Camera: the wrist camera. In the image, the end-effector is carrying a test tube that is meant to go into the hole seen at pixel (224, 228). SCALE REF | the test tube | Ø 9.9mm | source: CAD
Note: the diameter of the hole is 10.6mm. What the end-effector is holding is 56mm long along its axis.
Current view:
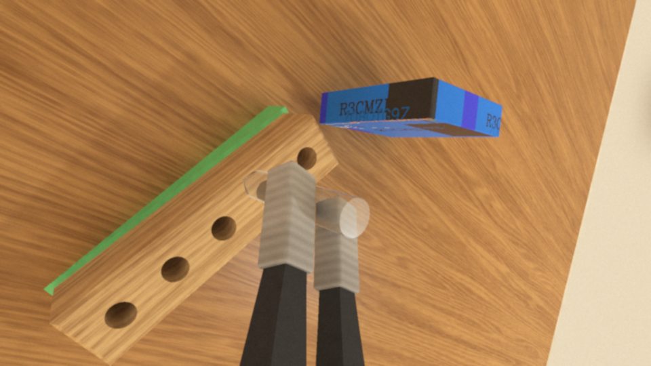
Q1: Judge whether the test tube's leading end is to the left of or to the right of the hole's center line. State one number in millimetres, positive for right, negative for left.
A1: +2.4

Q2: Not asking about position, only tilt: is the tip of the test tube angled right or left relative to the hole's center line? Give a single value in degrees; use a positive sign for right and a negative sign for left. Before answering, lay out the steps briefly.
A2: Tip at (245, 180)
50 mm back along its center line: (339, 212)
If it were straight, that would be at (323, 218)
The difference has a component of 16.5 px right
At about 3.42 px/mm, that's 16.5 / 3.42 = 4.8 mm
Its tail end leans asin(4.8 / 50) = 6° that way, so its tip points left
Final answer: -6

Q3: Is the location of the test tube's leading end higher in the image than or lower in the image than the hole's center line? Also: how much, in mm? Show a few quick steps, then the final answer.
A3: Tip at (245, 180), hole at (224, 228)
Gap along the axis ≈ 21.1 mm
Pushed straight in, it lands at (225, 170)
Its miss has a component of 57.0 px toward the top of the picture
Scale that way ≈ 2.36 px/mm
Offset = 57.0 / 2.36 = 24.2 mm
Final answer: Higher, 24.2 mm

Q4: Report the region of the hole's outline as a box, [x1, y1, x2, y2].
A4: [211, 216, 236, 240]

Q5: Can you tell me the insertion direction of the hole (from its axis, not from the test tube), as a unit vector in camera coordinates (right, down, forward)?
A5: [-0.56, -0.19, 0.81]

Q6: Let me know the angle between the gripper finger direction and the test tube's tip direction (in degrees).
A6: 58°

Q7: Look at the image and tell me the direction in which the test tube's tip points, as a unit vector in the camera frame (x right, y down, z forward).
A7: [-0.63, -0.17, 0.76]

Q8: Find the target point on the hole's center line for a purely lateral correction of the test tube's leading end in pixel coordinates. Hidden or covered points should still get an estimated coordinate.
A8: (243, 245)
